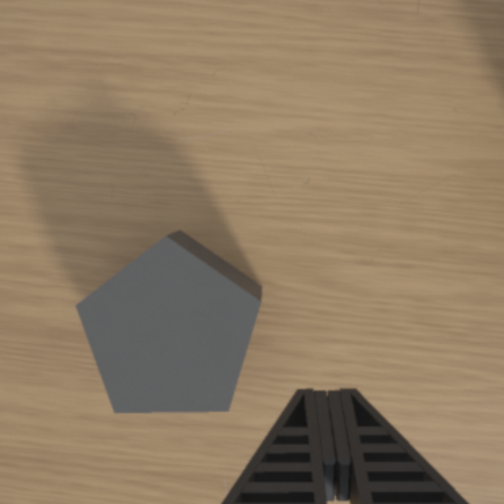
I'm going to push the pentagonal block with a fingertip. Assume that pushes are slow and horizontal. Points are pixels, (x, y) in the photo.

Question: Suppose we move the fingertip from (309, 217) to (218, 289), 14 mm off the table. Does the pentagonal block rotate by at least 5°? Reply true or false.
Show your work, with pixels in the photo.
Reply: In the photo, it goes mostly left.
The center of mass is at (176, 323).
The push's line passes through the center of mass.
Pushing left, through the center of mass, slides it with almost no turn.
Answer: false
